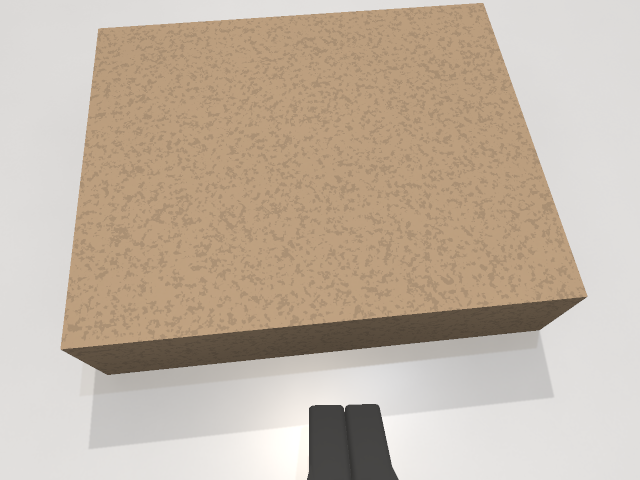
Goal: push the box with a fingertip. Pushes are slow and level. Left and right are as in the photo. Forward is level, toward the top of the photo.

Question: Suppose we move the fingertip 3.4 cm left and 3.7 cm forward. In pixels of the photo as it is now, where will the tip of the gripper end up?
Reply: (218, 278)

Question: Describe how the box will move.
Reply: It slides, and turns clockwise by about 15° (seen from above).

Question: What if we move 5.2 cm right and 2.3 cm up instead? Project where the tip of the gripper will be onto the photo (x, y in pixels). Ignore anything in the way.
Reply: (598, 406)

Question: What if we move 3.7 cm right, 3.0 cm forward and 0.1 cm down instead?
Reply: (474, 306)

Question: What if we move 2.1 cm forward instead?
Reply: (342, 336)

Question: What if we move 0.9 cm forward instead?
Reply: (343, 382)

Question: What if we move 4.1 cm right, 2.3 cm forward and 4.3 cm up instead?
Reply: (565, 265)

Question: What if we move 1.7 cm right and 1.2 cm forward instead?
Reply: (408, 371)
